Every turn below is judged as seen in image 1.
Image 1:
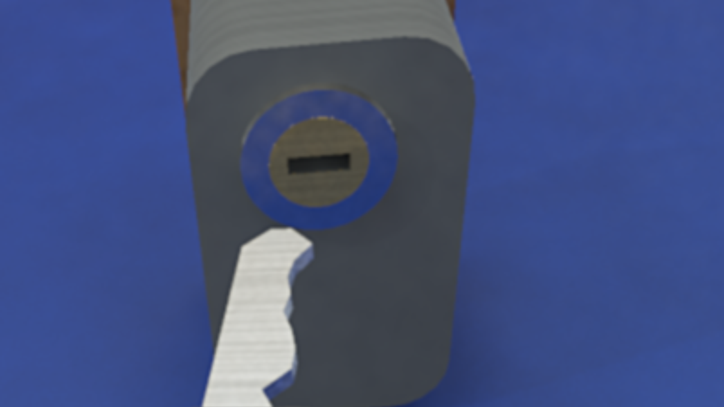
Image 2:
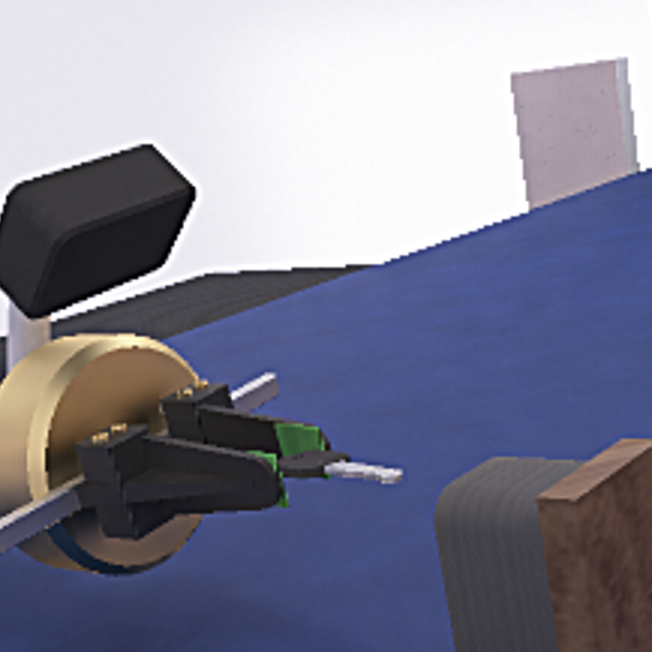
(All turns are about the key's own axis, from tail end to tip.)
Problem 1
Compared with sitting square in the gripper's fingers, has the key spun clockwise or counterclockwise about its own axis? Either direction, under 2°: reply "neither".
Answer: Counterclockwise
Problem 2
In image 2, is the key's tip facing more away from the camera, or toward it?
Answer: Toward
